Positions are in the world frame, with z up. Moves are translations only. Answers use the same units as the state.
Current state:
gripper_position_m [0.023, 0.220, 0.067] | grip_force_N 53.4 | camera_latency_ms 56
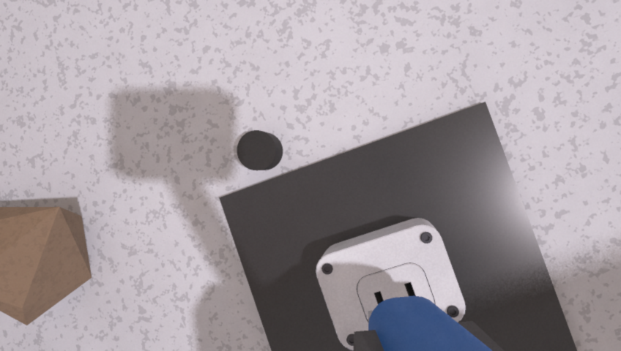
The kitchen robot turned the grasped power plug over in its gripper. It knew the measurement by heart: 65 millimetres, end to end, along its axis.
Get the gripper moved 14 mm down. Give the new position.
[0.023, 0.220, 0.053]
